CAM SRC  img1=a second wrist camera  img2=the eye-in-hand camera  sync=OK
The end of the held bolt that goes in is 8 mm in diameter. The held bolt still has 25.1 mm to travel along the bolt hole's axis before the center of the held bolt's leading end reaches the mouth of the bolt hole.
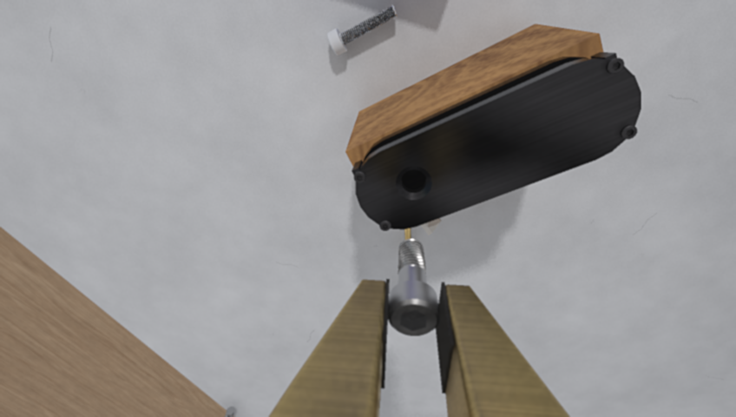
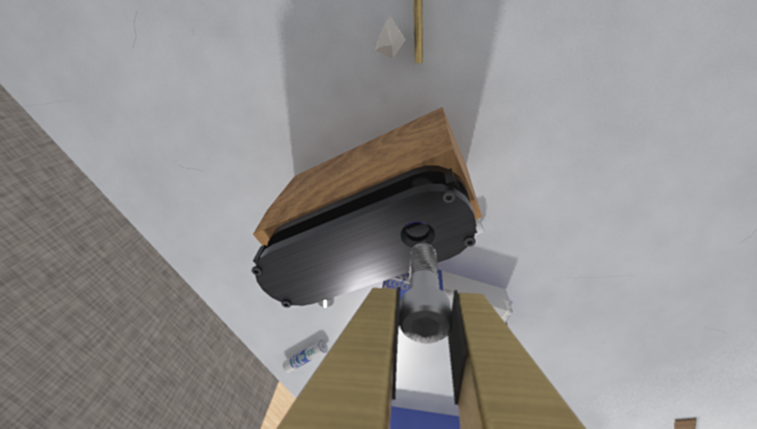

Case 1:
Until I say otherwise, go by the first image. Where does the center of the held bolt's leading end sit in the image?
(411, 248)
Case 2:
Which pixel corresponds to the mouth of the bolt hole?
(413, 183)
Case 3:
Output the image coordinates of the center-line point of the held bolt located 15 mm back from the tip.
(412, 281)
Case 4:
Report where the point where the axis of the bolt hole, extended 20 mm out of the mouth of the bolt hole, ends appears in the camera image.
(414, 207)
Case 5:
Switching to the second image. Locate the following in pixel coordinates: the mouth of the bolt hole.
(417, 235)
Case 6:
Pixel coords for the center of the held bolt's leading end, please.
(423, 253)
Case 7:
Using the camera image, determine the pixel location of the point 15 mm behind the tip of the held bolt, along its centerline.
(424, 286)
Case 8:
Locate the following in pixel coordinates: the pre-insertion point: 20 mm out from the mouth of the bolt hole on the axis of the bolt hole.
(419, 271)
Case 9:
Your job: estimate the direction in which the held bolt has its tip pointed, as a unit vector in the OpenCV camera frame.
[0.09, -0.49, 0.87]
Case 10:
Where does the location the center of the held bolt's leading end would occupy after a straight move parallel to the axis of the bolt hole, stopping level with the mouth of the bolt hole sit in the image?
(420, 208)
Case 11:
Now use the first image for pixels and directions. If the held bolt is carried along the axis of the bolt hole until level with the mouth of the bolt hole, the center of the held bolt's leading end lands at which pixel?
(411, 212)
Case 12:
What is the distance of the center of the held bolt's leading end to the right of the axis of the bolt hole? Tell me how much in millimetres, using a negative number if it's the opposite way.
-1.1
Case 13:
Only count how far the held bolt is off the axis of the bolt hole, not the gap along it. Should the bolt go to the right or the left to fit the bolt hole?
It should go to the right.
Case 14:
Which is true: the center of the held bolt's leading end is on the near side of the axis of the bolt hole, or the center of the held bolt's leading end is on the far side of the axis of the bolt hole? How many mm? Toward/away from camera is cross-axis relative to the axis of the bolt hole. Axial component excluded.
11.9 mm to the far side
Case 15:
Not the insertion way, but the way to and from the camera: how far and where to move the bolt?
11.9 mm closer to the camera
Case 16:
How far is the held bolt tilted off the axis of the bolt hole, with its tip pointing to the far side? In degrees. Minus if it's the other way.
-4
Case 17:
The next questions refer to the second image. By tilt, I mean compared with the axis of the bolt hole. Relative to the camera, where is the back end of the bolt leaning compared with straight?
Toward the camera
